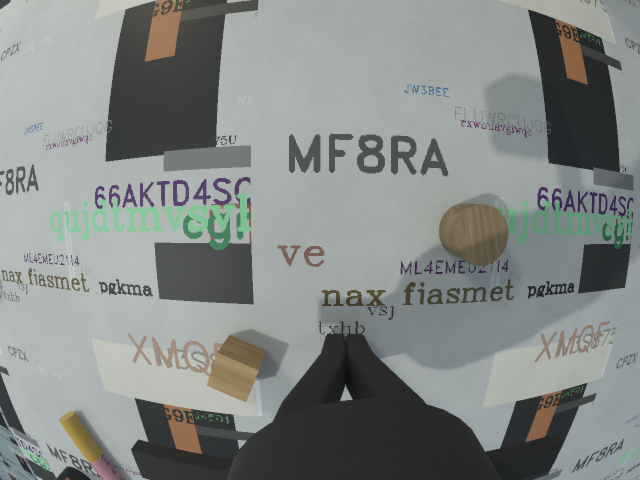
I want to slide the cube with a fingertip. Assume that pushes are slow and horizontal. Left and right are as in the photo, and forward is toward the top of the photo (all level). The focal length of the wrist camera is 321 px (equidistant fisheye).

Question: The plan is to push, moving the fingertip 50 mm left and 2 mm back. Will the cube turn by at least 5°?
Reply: Yes

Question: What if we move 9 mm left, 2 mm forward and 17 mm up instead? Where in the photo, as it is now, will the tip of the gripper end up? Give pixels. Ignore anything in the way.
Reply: [327, 365]
